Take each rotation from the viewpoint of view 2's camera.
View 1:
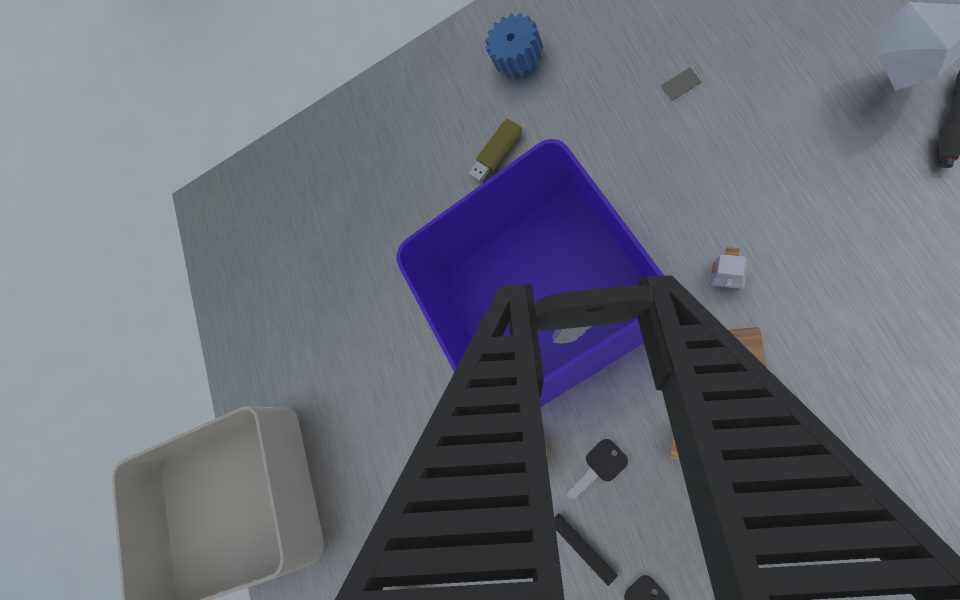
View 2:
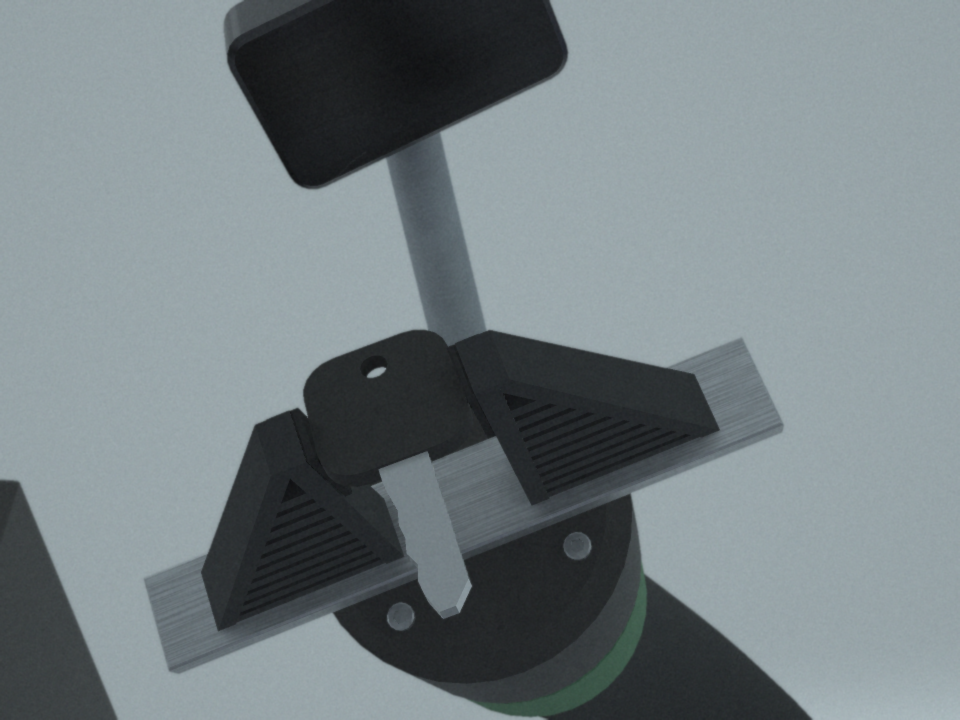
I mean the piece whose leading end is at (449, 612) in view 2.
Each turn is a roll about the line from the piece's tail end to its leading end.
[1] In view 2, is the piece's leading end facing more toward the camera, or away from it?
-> toward

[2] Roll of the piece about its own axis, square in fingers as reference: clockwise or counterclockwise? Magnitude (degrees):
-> 2.4 deg clockwise
